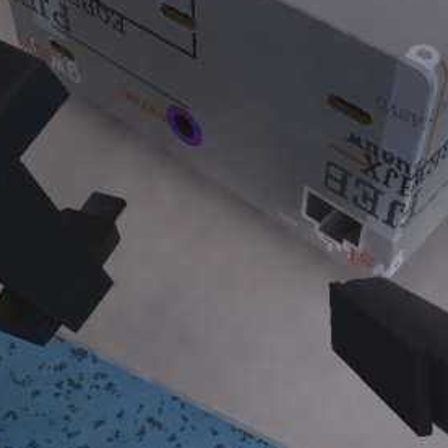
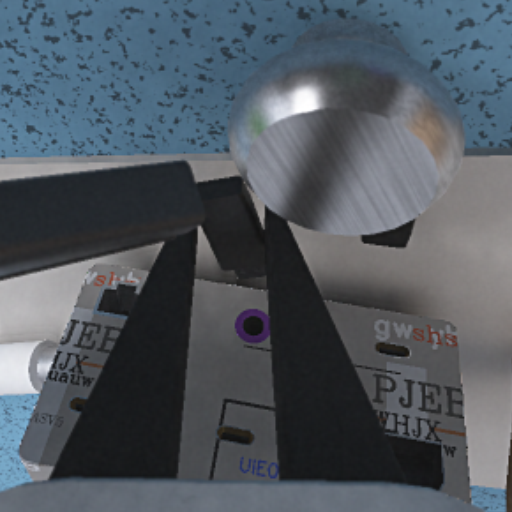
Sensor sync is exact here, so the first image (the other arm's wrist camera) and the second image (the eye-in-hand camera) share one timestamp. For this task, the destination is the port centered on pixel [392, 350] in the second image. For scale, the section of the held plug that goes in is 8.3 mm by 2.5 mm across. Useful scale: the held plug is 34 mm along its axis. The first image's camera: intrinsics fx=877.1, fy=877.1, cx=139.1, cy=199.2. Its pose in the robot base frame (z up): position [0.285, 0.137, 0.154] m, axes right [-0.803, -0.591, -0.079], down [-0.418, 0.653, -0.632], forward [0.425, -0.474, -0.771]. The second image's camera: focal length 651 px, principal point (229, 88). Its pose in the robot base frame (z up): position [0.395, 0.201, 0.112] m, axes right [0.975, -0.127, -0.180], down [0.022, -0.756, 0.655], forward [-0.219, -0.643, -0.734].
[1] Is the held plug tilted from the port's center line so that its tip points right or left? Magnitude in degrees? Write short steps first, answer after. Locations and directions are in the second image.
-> Tip at (252, 274)
30 mm back along its center line: (221, 200)
If it were straight, that would be at (256, 200)
The difference has a component of 34.3 px left
At about 4.35 px/mm, that's 34.3 / 4.35 = 7.9 mm
Its tail end leans asin(7.9 / 30) = 15° that way, so its tip points right
Final answer: Right, 15°
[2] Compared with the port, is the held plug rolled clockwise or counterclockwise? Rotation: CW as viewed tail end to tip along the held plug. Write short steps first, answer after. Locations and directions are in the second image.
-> Across its tip, its midline runs from (237, 276) to (268, 272)
Matched to the port, that would run from (237, 274) to (267, 274)
So it's rolled about 10° counterclockwise
Final answer: Counterclockwise
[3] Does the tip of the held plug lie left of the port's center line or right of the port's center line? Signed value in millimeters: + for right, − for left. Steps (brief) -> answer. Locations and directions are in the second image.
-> Tip at (252, 274), port at (392, 350)
Gap along the axis ≈ 23.4 mm
Pushed straight in, it lands at (250, 320)
Its miss has a component of 146.1 px left
Scale that way ≈ 3.71 px/mm
Offset = 146.1 / 3.71 = 39.4 mm
Final answer: -39.4
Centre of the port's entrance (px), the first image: (62, 50)
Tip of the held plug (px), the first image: (110, 198)
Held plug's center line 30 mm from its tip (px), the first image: (28, 312)
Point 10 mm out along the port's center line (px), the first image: (30, 72)
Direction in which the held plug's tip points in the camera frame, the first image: [0.48, -0.69, 0.54]
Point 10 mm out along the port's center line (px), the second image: (399, 331)
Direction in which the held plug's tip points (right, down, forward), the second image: [0.26, 0.74, 0.62]
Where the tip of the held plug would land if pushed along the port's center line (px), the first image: (188, 133)
